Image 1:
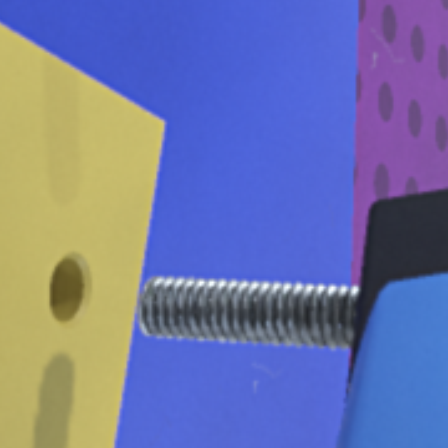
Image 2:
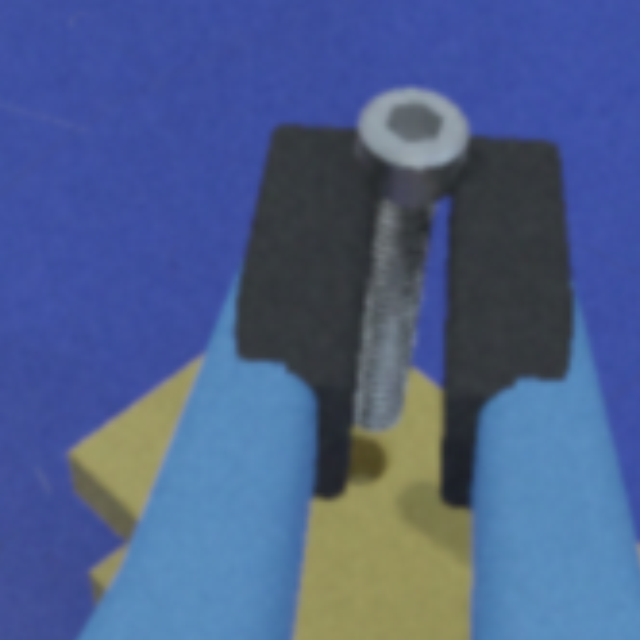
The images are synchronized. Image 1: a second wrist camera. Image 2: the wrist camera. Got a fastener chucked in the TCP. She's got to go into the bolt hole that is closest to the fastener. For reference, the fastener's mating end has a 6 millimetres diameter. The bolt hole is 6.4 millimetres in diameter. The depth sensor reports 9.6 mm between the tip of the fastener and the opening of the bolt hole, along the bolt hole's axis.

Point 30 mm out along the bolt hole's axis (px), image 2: (365, 271)
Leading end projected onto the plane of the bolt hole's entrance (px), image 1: (69, 306)
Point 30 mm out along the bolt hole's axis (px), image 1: (336, 288)
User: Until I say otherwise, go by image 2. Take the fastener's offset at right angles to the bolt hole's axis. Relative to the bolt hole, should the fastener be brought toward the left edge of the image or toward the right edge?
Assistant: It should be brought toward the left edge.
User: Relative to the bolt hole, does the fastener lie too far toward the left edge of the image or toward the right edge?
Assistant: It lies too far toward the right edge.
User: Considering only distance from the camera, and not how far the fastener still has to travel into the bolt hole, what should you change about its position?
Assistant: Move it farther from the camera
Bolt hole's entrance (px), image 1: (71, 289)
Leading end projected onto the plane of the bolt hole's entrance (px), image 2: (371, 464)
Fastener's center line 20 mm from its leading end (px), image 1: (334, 316)
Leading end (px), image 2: (373, 410)
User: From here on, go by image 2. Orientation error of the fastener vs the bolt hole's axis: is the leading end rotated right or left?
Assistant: Left
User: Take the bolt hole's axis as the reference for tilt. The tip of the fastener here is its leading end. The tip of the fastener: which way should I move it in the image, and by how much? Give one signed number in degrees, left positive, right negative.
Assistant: -3°
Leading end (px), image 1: (150, 306)
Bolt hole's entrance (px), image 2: (358, 457)
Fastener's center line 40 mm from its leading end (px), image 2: (413, 131)
